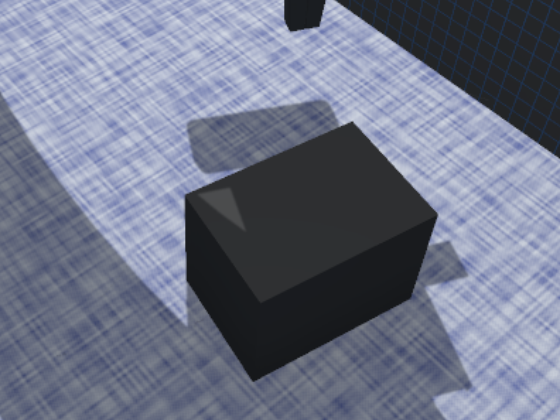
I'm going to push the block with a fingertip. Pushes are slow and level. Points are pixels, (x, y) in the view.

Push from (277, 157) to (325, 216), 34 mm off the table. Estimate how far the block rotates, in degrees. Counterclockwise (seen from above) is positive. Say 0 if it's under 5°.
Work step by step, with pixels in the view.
In the view, it goes mostly down.
The center of mass is at (303, 249).
The push's line passes right of the center of mass.
Pushing down, right of the center of mass, turns it clockwise.
Answer: -21
